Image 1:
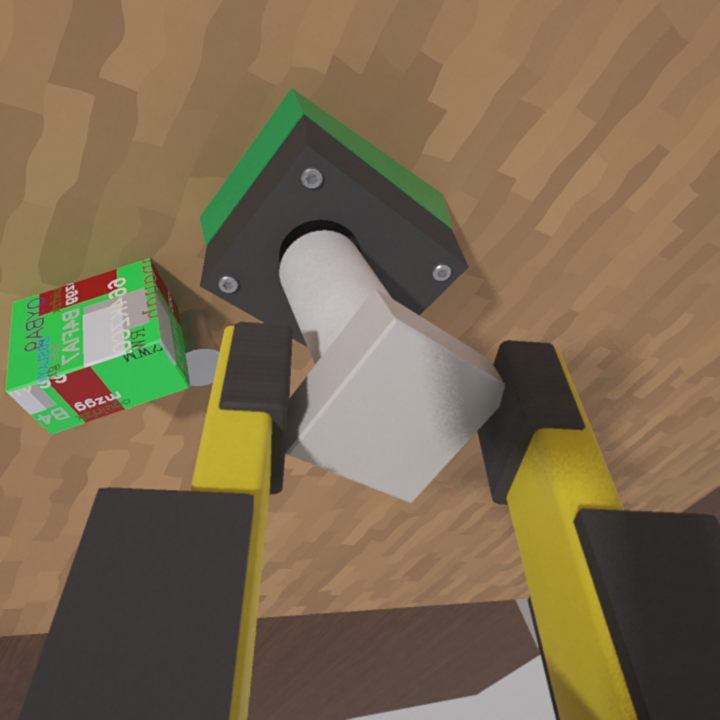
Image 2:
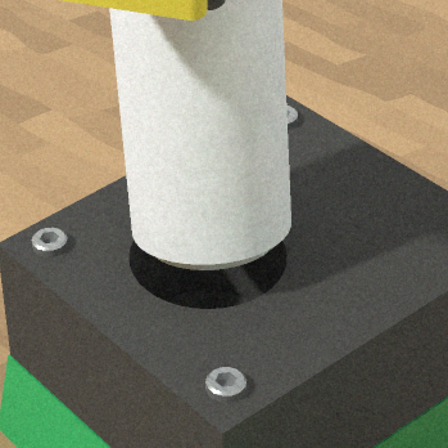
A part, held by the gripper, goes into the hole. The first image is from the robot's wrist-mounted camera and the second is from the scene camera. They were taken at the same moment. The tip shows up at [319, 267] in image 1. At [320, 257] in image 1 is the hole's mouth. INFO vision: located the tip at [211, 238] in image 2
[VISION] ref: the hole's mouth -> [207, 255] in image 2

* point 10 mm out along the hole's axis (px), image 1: [322, 277]
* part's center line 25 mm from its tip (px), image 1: [344, 312]
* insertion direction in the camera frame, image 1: [-0.10, -0.64, 0.76]
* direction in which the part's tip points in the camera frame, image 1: [-0.28, -0.54, 0.79]
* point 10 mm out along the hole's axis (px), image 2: [207, 199]
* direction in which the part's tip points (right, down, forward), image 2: [0.14, 0.87, 0.48]
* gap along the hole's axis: 3.8 mm
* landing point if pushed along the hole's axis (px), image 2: [211, 258]
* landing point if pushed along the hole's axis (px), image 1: [318, 259]
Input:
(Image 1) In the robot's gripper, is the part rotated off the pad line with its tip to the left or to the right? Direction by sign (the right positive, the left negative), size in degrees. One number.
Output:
-14
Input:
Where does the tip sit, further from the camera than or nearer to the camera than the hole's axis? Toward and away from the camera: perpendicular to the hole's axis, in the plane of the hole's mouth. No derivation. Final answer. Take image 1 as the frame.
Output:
further
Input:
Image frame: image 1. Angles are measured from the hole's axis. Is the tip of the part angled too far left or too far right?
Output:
Too far left
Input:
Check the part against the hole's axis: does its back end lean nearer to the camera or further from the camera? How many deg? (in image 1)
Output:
nearer, 5°
